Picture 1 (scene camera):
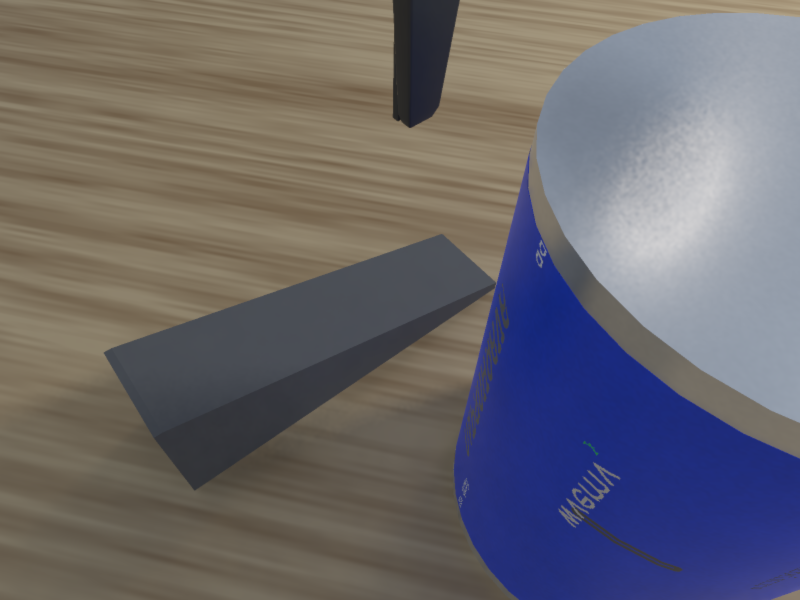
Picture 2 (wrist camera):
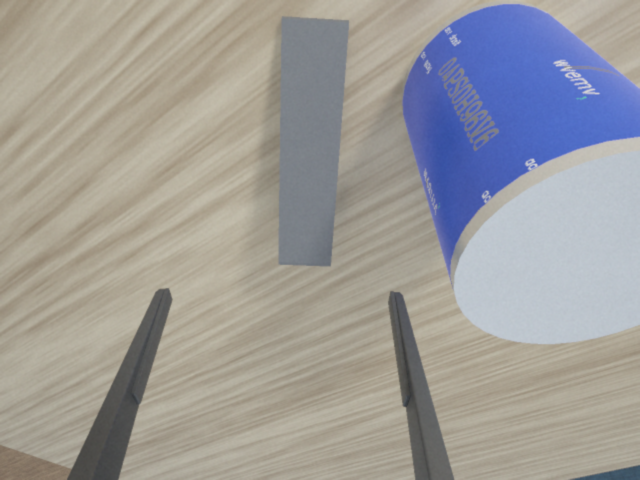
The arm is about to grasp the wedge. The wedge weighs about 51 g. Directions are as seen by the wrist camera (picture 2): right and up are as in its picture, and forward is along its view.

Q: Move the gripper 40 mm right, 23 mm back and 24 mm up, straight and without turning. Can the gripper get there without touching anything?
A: No

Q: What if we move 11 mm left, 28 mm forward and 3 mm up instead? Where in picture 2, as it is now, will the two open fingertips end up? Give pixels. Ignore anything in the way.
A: (166, 277) and (348, 280)
